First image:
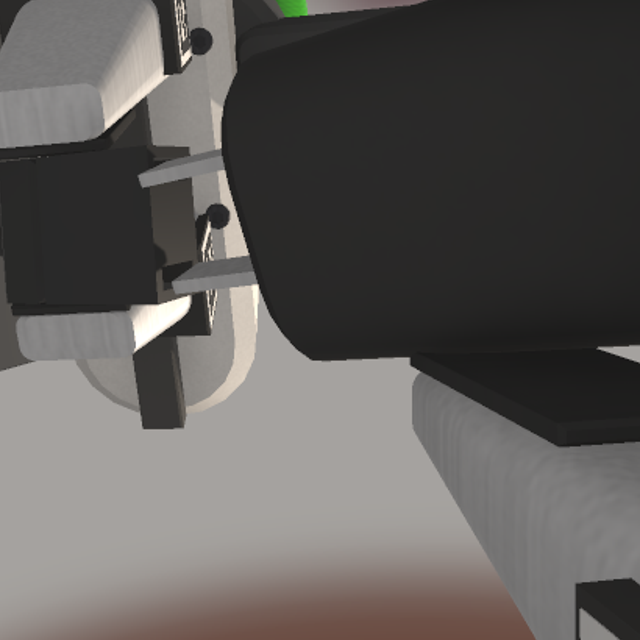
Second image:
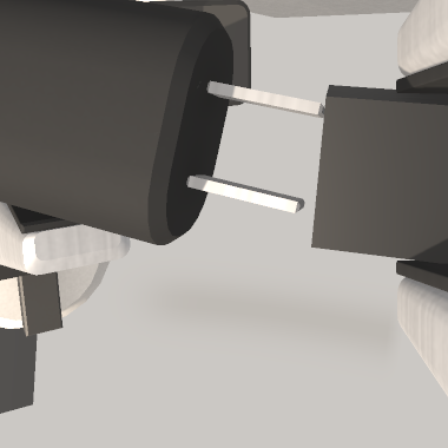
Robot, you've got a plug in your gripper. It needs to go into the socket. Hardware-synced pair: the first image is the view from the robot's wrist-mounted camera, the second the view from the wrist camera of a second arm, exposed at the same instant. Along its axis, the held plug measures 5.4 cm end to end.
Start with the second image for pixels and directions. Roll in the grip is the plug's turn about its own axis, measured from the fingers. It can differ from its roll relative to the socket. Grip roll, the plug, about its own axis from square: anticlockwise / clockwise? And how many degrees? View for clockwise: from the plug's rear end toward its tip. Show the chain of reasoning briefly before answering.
Across its tip, its midline runs from [300, 212] to [325, 105]
Square in the fingers, that would run from [302, 209] to [324, 106]
So it's rolled about 14° anticlockwise
Answer: Anticlockwise, 14°
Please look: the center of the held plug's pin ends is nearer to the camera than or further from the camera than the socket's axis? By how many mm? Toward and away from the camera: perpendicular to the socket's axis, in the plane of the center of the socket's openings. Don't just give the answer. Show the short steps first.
The second image: tip at [312, 159], socket at [320, 163]
The first image: tip at [168, 226], socket at [174, 222]
Let g be the gap along the axis, d the offset away from the second image's camera, and s the offset downward in the second image
s ≈ -0.5 mm
In the second image it looks 1.0 mm out along the axis: 1.0 g - 0.02 d = 1.0
In the first image it looks -0.7 mm out along the axis: 0.87 g - 0.47 d + 0.14 s = -0.7
Solving: g = 1.1 mm, d = 3.3 mm
Answer: Further, 3.3 mm
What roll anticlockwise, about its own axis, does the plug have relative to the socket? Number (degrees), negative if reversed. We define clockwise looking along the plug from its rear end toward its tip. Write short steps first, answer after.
Across its tip, its midline runs from [300, 212] to [325, 105]
Matched to the socket, that would run from [302, 209] to [324, 106]
So it's rolled about 14° anticlockwise
Answer: 14
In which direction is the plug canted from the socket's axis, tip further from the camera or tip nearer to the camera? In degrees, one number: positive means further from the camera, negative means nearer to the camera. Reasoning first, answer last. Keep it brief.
Tip at [312, 159]
30 mm back along its center line: [106, 113]
If it were straight, that would be at [97, 138]
The difference has a component of 4.6 px further from the camera
At about 2.75 px/mm, that's 4.6 / 2.75 = 1.7 mm
Its rear end leans asin(1.7 / 30) = 3° that way, so its tip points nearer to the camera
Answer: -3
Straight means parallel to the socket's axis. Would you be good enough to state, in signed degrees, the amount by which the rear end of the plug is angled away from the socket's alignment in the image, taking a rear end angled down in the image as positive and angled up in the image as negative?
-7°
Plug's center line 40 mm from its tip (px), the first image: [544, 159]
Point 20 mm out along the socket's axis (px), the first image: [337, 213]
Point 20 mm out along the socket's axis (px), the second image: [166, 148]
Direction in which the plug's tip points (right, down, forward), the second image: [0.94, 0.23, -0.25]
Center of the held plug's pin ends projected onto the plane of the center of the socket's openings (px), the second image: [321, 160]
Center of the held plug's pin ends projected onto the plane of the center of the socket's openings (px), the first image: [160, 227]
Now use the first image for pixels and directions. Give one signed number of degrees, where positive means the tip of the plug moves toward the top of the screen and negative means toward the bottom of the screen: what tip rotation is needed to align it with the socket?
6
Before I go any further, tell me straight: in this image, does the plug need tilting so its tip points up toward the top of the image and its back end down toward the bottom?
Yes
